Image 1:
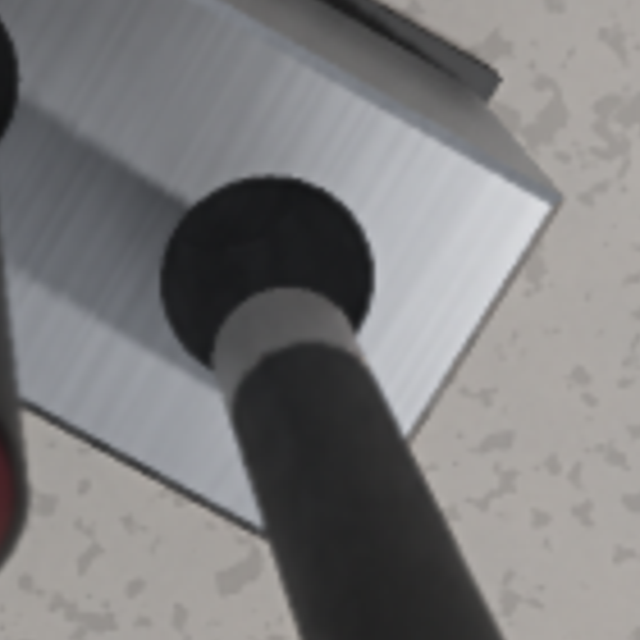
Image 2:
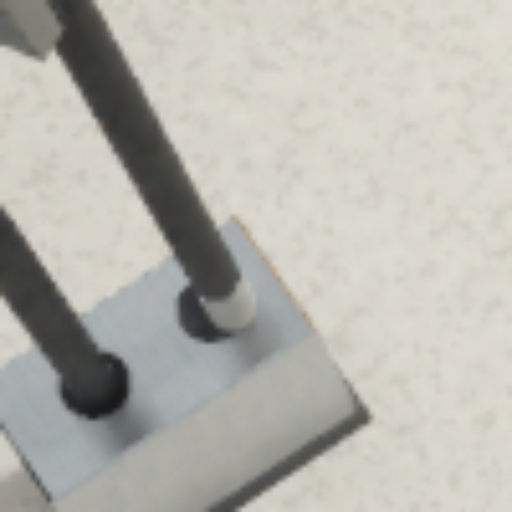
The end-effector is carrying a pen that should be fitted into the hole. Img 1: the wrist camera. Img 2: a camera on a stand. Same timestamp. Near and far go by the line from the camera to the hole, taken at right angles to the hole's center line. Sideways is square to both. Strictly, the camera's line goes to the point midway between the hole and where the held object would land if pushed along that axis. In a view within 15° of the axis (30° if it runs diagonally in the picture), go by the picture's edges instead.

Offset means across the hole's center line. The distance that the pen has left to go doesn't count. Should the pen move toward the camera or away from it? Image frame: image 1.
toward
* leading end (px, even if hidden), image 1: [283, 354]
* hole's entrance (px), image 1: [267, 280]
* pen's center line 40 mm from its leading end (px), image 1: [366, 559]
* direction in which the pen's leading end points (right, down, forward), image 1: [-0.01, -0.29, 0.96]
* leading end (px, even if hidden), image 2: [233, 309]
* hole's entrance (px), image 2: [212, 308]
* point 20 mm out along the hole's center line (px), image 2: [184, 260]
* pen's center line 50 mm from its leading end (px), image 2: [163, 183]
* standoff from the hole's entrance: 1.4 mm
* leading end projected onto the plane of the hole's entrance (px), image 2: [235, 312]
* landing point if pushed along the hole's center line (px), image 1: [281, 348]
